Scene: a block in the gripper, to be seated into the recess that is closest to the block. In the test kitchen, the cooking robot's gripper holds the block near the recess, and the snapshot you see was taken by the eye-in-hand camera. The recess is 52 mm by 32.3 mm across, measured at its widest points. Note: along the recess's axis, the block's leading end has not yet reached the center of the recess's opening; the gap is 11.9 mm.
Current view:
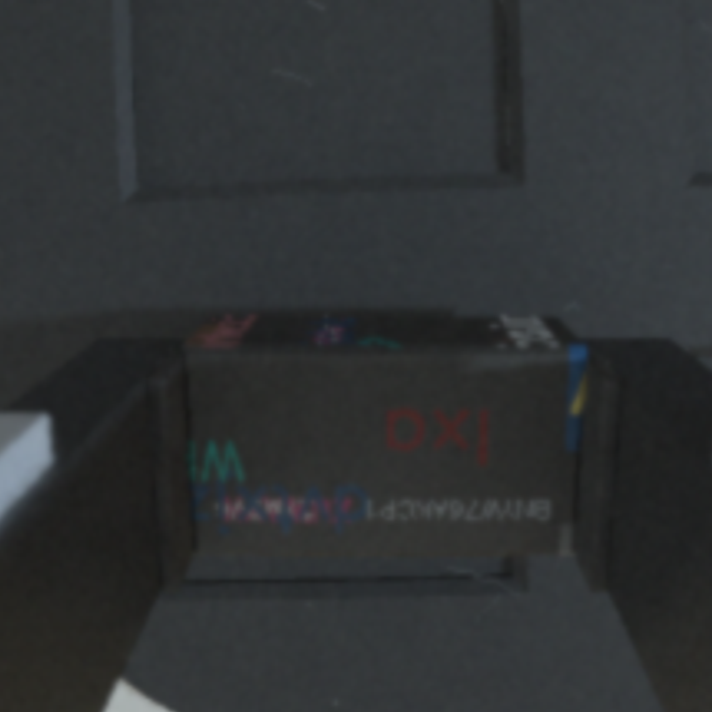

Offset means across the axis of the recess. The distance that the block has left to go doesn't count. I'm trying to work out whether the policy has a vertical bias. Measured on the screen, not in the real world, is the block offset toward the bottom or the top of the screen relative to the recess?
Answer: Top
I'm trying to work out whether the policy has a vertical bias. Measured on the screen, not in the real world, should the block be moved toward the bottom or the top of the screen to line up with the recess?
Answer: Bottom
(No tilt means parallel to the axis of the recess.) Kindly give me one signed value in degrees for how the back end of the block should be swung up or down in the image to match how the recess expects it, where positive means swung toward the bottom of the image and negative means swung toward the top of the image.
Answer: -2.2°
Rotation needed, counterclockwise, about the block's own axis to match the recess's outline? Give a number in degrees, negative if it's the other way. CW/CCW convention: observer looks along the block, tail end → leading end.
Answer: 2.0
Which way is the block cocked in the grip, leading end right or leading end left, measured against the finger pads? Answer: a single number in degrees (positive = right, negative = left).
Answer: 0.0
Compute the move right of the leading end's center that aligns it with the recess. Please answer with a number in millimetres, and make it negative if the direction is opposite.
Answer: -7.6
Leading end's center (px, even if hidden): x=384, y=408
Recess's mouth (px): x=333, y=481
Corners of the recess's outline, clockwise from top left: x=146, y=376, x=514, y=364, x=514, y=581, x=166, y=588
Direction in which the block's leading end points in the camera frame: [0.00, -0.25, 0.97]
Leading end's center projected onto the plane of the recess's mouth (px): x=385, y=389
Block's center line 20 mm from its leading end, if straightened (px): x=380, y=449
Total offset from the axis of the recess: 15.4 mm
